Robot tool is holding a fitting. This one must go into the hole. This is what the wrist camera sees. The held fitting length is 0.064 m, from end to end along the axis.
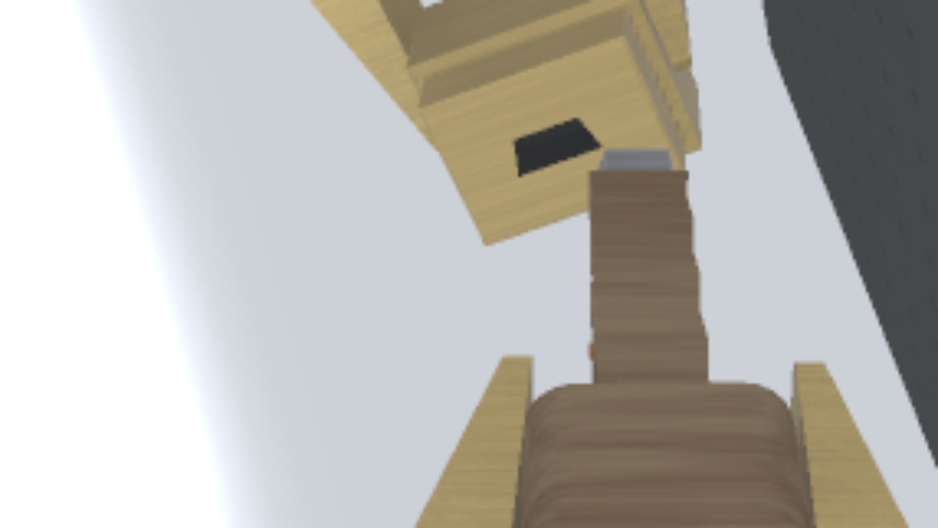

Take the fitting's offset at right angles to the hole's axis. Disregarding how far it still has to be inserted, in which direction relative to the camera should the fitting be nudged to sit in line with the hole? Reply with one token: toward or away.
away
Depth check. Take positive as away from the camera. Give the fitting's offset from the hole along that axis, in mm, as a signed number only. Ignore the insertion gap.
-2
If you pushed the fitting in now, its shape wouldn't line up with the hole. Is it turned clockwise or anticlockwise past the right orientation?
It's turned clockwise past it.
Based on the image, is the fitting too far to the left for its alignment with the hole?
No
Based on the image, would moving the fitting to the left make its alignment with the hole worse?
No
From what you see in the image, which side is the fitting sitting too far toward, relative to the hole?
The right
